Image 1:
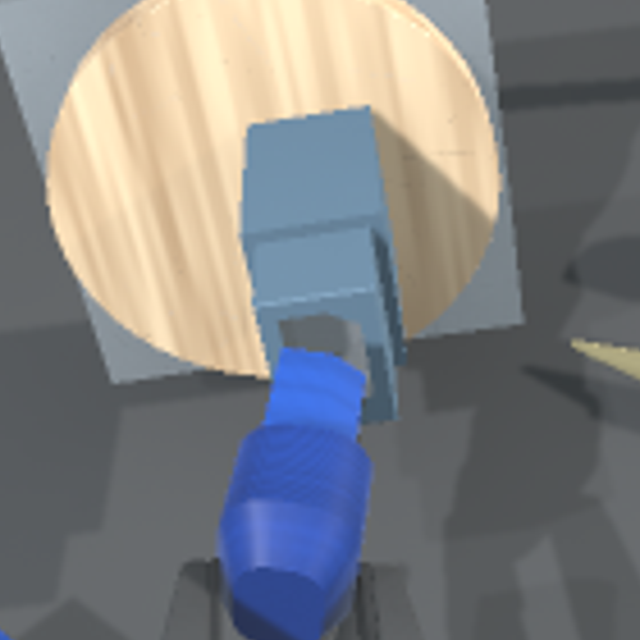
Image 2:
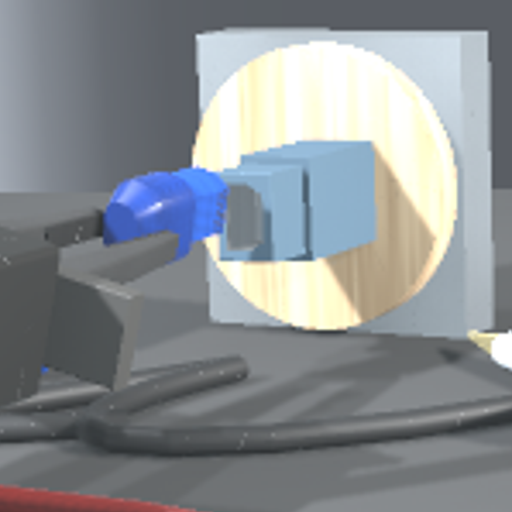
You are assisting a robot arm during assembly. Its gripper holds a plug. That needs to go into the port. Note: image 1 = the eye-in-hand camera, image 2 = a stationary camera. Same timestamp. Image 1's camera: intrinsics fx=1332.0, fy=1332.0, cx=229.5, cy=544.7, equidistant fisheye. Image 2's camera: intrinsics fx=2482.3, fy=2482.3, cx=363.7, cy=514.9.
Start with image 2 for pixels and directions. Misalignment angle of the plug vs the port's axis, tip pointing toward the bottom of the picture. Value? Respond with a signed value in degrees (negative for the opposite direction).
-1
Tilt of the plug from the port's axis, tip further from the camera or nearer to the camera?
nearer
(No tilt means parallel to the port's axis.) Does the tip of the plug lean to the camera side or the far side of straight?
It leans to the camera side, by 10°.
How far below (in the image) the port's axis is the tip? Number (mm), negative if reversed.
-5.7
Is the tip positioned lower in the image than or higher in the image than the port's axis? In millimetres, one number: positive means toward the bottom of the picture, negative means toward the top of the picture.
-5.7
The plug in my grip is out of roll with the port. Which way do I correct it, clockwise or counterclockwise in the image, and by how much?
Counterclockwise, by 14°.
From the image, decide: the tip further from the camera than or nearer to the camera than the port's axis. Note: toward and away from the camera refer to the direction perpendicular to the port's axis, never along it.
nearer
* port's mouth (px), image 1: (328, 365)
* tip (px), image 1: (320, 402)
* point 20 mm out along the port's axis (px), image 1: (330, 457)
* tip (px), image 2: (210, 203)
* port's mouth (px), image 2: (244, 217)
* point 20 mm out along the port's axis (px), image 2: (204, 229)
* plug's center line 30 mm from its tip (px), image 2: (130, 227)
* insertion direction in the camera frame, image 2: [0.46, -0.25, 0.85]
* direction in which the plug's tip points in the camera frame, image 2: [0.59, -0.29, 0.75]
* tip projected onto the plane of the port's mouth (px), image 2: (242, 194)
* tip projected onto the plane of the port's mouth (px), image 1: (318, 331)
